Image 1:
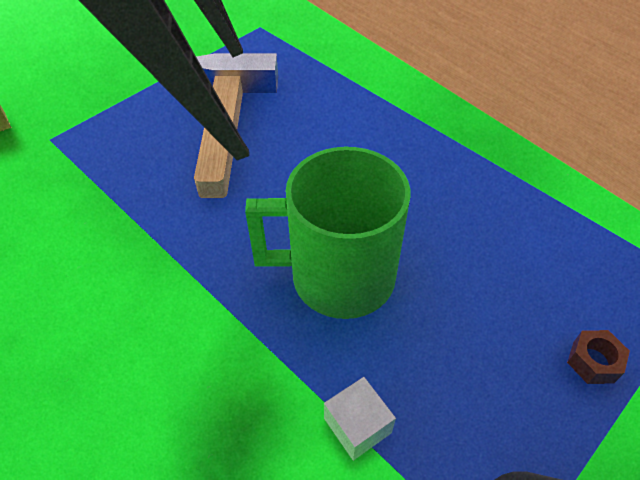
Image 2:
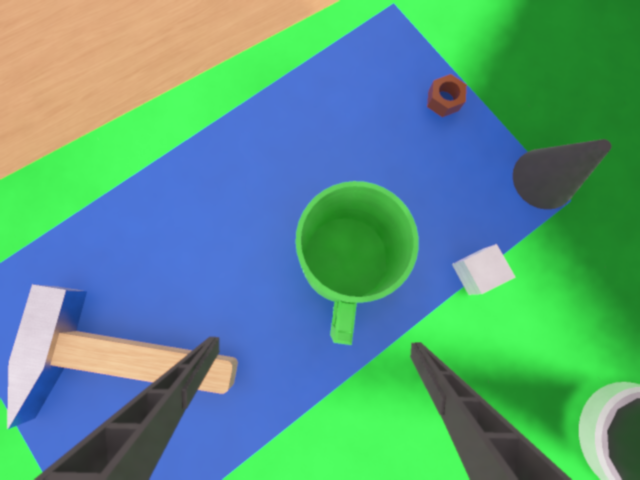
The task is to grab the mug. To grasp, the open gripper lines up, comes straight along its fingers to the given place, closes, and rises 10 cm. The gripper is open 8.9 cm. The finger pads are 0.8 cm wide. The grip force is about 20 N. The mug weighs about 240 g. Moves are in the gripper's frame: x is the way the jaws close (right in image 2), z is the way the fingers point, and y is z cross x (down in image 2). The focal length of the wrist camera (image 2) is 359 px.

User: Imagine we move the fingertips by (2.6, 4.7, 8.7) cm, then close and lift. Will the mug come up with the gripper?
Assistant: No.

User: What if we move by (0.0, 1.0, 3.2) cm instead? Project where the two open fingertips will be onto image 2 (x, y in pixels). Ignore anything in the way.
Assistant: (235, 334) and (394, 338)

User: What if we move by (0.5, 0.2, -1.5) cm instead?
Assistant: (221, 365) and (429, 371)

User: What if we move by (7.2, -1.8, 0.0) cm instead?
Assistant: (375, 312) and (569, 317)

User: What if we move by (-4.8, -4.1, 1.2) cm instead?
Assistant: (125, 249) and (311, 254)
